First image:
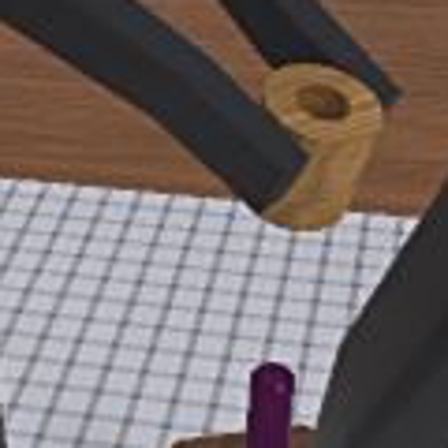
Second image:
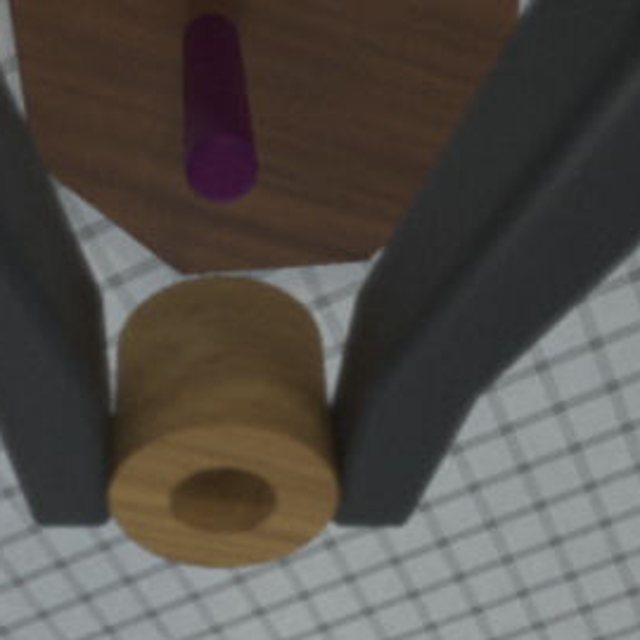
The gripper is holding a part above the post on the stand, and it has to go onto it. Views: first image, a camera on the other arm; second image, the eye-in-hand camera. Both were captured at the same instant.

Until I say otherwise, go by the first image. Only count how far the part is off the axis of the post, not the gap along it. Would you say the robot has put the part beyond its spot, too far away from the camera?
No
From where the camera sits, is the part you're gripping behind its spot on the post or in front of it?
In front
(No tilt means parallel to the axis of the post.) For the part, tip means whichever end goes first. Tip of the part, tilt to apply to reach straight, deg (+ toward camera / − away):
8°
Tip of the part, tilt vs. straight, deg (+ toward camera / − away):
-8°
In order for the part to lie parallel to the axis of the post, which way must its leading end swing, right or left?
Right
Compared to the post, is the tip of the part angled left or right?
Left.
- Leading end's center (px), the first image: (291, 193)
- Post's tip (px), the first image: (272, 373)
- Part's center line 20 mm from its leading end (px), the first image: (320, 109)
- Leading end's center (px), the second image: (219, 351)
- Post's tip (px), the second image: (221, 172)
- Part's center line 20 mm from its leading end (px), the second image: (222, 489)
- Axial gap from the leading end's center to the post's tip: 47.4 mm
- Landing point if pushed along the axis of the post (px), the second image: (209, 185)
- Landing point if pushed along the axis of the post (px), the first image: (275, 380)
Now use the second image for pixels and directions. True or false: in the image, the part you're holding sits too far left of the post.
True
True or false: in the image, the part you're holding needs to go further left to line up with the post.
False
